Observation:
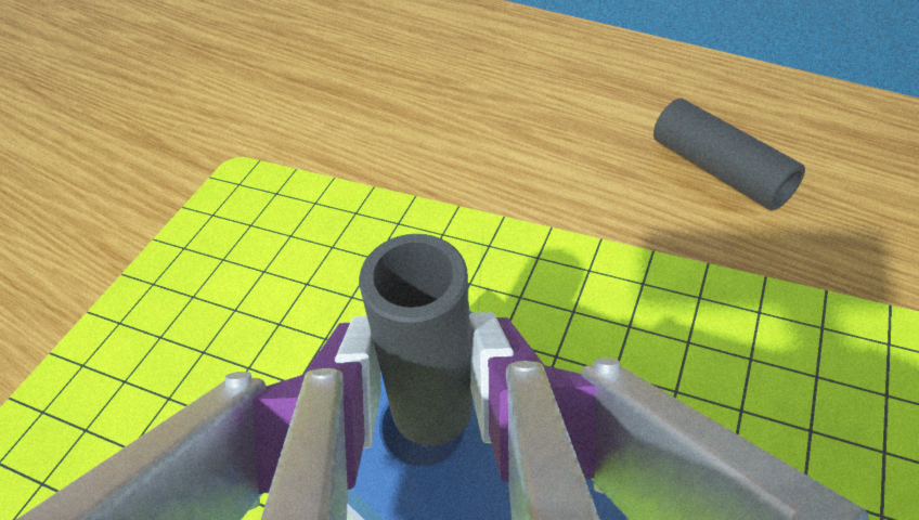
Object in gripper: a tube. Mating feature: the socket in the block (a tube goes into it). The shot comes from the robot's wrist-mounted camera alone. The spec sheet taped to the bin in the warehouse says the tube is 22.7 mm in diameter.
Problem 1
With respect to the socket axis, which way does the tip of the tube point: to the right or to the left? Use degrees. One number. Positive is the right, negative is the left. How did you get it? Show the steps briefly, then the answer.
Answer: Tip at [432, 407]
50 mm back along its center line: [418, 310]
If it were straight, that would be at [431, 317]
The difference has a component of 12.5 px to the left
At about 4.51 px/mm, that's 12.5 / 4.51 = 2.8 mm
Its back end leans asin(2.8 / 50) = 3° that way, so its tip points to the right
=> 3
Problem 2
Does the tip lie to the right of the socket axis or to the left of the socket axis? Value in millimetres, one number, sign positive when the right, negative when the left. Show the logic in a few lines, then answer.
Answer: Tip at [432, 407], socket at [423, 424]
Gap along the axis ≈ 14.7 mm
Pushed straight in, it lands at [432, 426]
Its miss has a component of 9.0 px to the right
Scale that way ≈ 3.36 px/mm
Offset = 9.0 / 3.36 = 2.7 mm
=> 2.7
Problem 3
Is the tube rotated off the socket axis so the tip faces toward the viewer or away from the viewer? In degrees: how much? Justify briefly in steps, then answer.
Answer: Tip at [432, 407]
50 mm back along its center line: [418, 310]
If it were straight, that would be at [431, 317]
The difference has a component of 7.9 px away from the viewer
At about 3.9 px/mm, that's 7.9 / 3.9 = 2.0 mm
Its back end leans asin(2.0 / 50) = 2° that way, so its tip points toward the viewer
=> Toward, 2°
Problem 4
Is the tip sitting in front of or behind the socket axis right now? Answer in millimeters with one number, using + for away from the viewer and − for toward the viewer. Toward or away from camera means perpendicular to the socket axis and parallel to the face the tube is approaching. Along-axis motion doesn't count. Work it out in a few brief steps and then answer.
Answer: Tip at [432, 407], socket at [423, 424]
Gap along the axis ≈ 14.7 mm
Pushed straight in, it lands at [432, 426]
Its miss has a component of 2.9 px toward the viewer
Scale that way ≈ 3.21 px/mm
Offset = 2.9 / 3.21 = 0.9 mm
=> -0.9
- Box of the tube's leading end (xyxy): [392, 371, 472, 445]
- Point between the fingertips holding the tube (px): [424, 352]
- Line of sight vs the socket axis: 21°
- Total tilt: 4°
